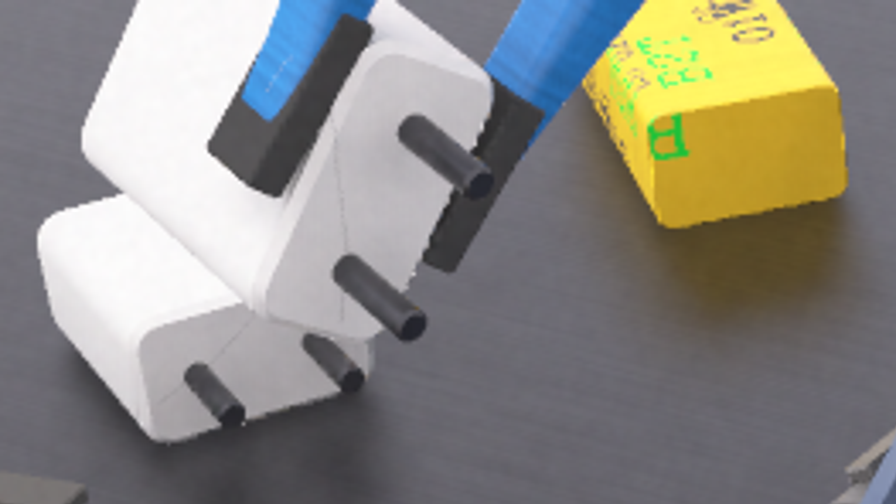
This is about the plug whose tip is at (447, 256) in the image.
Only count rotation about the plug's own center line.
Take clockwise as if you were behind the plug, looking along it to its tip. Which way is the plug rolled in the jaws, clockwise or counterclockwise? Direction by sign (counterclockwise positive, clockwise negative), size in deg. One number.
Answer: -6

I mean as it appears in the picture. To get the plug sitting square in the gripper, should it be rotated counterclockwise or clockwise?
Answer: clockwise

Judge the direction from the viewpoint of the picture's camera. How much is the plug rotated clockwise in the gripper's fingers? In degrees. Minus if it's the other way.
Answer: -6
